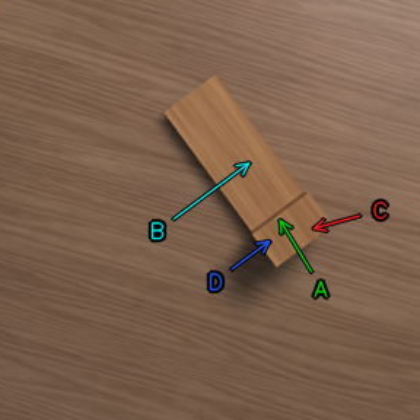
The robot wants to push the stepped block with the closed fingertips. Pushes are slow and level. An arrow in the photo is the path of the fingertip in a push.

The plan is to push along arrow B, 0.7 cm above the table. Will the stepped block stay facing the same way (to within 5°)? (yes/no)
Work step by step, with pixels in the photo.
The push goes from (173, 218) to (248, 163).
In the photo, it goes mostly right.
The center of mass is at (263, 192).
The push's line passes above the center of mass.
Pushing right, above the center of mass, turns it clockwise.
Answer: no
